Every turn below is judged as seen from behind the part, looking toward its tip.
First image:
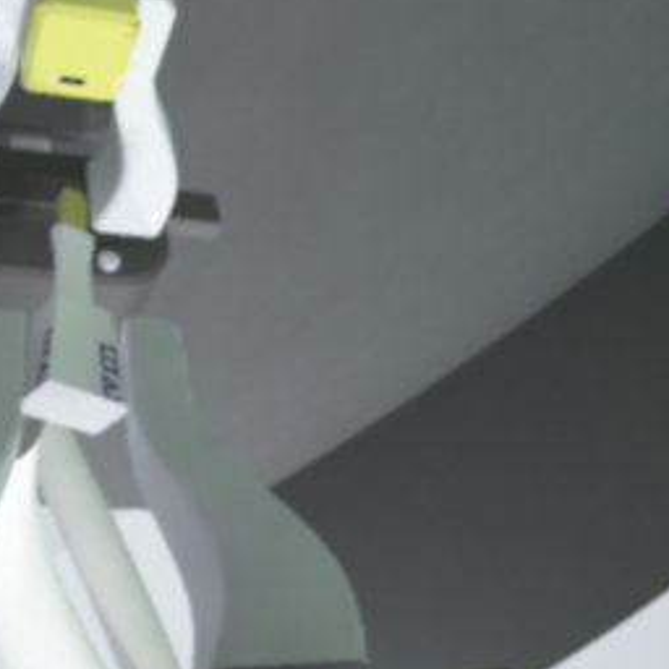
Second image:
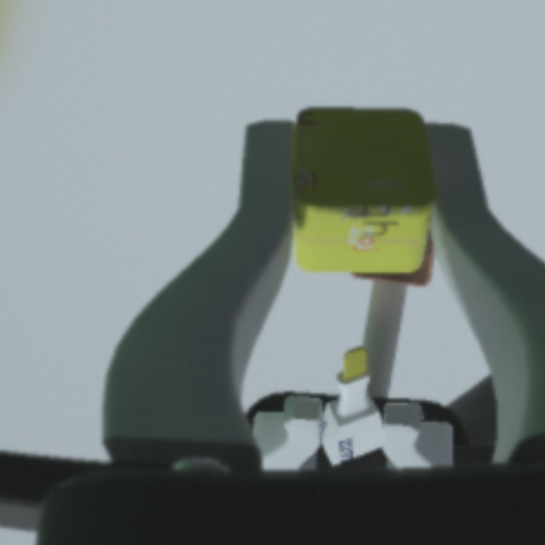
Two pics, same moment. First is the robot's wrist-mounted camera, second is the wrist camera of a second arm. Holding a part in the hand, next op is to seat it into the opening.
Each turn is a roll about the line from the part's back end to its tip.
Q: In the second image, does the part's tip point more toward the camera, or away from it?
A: toward
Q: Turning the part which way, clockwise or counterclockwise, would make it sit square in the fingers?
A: counterclockwise
